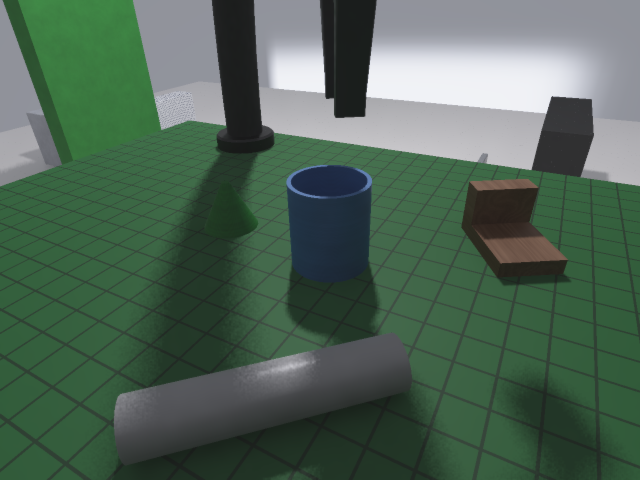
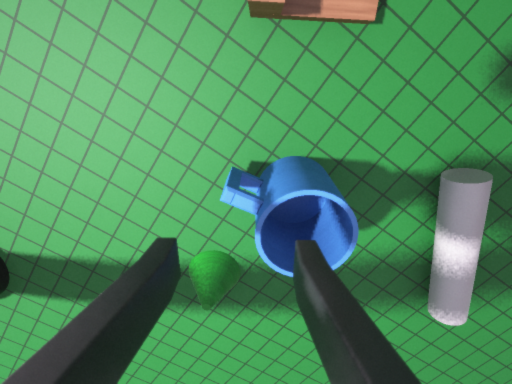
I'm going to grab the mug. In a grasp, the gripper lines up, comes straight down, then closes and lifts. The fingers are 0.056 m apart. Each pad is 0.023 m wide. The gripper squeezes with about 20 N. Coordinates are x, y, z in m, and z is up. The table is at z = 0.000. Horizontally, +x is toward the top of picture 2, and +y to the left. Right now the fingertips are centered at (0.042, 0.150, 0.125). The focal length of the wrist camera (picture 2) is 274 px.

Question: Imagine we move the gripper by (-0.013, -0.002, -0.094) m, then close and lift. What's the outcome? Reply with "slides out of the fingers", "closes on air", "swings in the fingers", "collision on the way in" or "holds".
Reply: holds

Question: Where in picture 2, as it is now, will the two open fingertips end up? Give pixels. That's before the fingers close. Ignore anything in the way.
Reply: (214, 200) and (282, 201)

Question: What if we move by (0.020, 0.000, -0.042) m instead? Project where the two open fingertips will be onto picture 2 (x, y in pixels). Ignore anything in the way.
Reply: (194, 187) and (287, 189)

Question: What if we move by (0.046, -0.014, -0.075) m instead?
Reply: (222, 132) and (306, 133)
